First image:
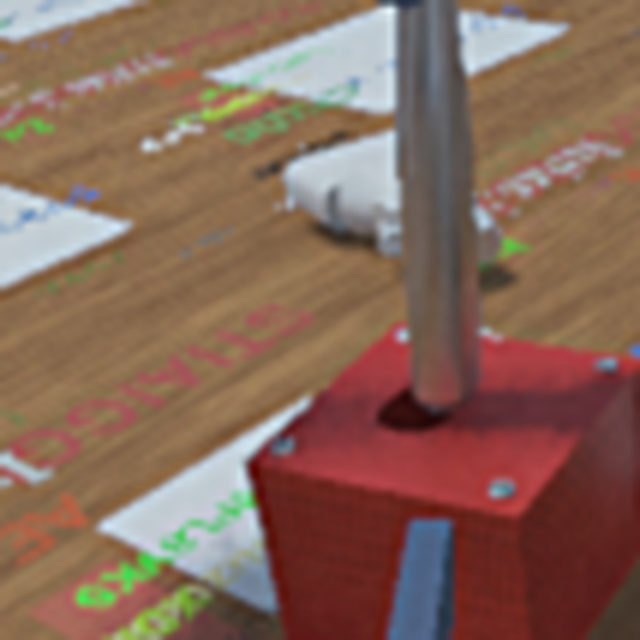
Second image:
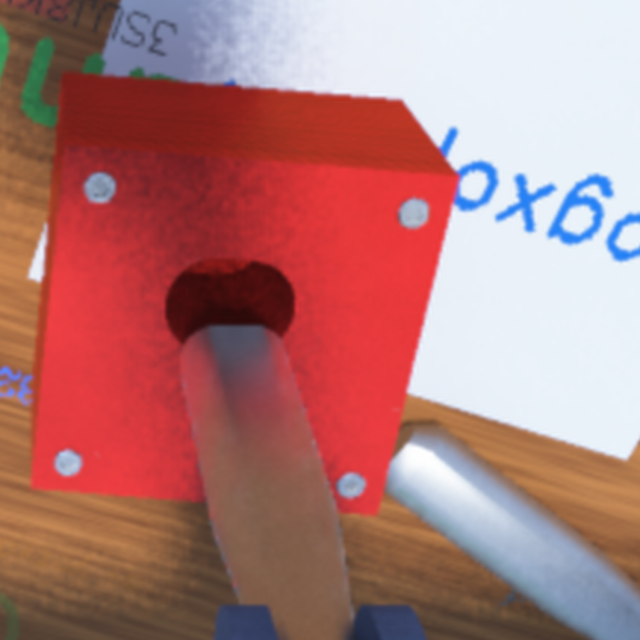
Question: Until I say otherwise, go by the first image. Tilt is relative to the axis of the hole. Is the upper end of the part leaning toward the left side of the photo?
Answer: No
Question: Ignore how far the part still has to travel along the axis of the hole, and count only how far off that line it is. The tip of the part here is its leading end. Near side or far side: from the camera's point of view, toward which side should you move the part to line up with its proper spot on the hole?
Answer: Far side
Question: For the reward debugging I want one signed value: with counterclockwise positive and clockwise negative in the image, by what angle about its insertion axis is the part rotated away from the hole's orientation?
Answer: 4°
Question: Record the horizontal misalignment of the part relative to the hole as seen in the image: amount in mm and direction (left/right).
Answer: 5.0 mm right
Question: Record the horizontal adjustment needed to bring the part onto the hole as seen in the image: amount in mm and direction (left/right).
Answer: 5.0 mm left
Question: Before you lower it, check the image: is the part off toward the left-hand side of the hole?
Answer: No
